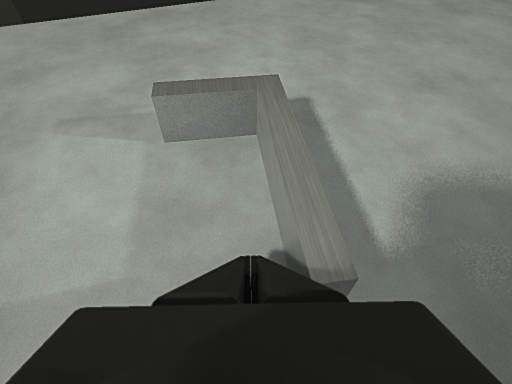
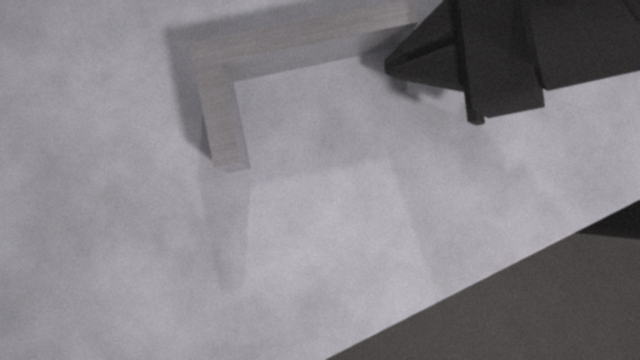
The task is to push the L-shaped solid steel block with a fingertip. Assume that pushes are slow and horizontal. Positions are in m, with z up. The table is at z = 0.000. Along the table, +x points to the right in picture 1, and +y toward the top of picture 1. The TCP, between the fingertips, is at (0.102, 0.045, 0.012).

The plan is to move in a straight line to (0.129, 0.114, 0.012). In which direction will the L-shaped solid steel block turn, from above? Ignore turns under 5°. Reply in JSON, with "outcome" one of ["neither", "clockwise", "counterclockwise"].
{"outcome": "counterclockwise"}
